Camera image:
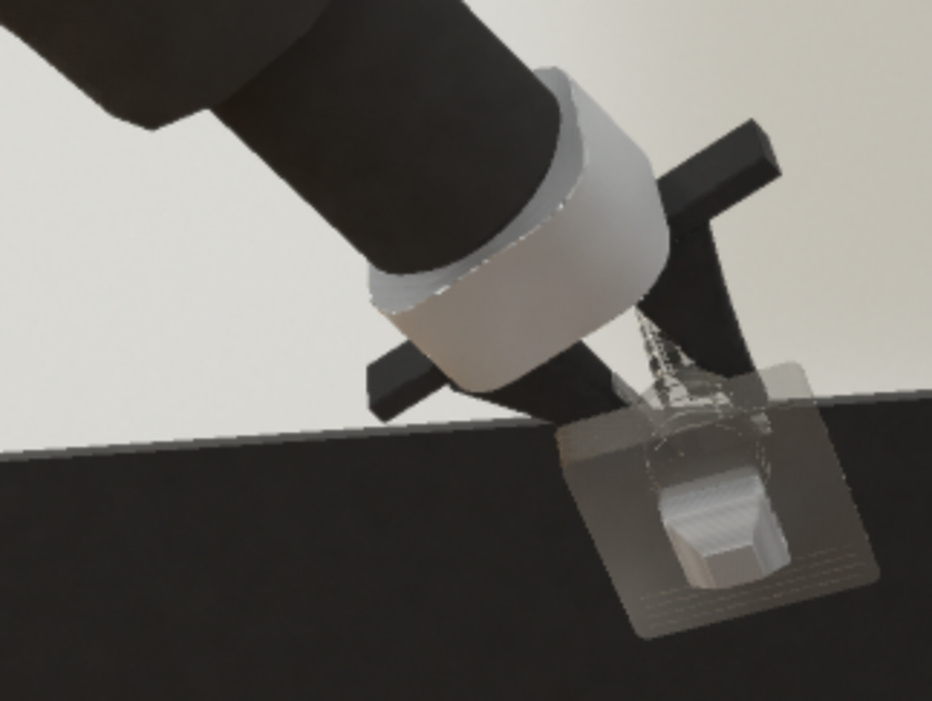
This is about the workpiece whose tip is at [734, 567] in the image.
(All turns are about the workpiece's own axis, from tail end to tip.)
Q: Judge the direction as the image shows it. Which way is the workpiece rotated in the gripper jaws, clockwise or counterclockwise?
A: Clockwise
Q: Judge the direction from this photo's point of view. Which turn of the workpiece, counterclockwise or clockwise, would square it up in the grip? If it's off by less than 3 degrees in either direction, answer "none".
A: Counterclockwise
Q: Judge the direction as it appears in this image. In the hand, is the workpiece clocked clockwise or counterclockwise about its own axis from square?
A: Clockwise
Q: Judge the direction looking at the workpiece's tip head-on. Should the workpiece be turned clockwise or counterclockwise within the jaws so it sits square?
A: Counterclockwise
